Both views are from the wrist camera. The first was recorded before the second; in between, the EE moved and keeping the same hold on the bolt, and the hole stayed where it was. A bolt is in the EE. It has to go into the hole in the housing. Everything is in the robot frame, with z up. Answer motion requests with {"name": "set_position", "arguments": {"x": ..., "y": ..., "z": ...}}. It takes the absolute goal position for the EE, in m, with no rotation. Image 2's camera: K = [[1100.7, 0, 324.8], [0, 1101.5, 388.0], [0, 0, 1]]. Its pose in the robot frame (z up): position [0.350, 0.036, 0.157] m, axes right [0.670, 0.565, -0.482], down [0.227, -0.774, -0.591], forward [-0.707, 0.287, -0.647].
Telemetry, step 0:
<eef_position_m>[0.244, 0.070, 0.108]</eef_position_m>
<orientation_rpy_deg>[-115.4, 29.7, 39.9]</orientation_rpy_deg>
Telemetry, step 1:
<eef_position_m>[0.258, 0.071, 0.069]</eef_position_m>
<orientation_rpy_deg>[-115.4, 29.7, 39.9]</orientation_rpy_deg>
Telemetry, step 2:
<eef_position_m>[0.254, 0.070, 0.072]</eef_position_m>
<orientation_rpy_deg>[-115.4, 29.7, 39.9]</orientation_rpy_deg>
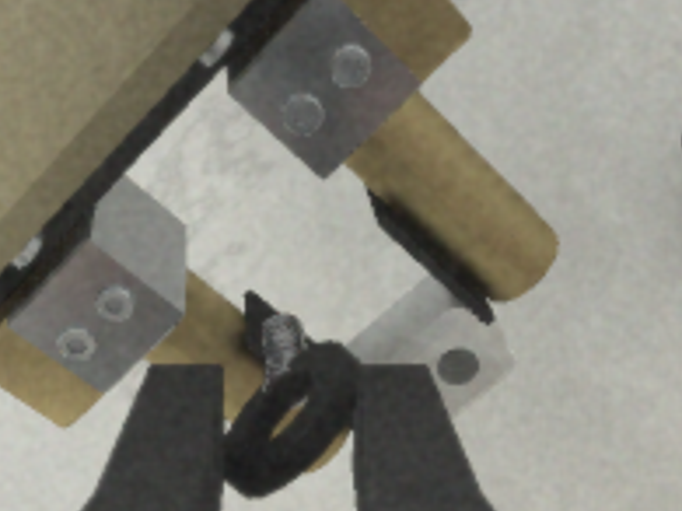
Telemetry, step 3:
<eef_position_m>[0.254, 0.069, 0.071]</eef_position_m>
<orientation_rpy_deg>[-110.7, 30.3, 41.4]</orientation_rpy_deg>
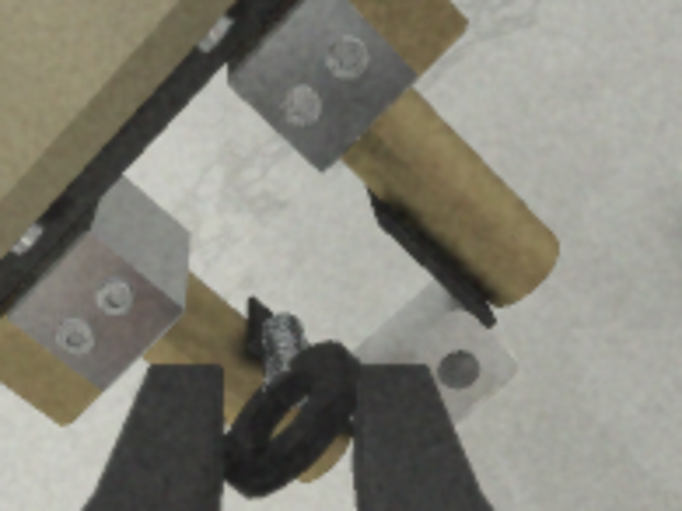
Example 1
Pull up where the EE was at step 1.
[0.258, 0.071, 0.069]
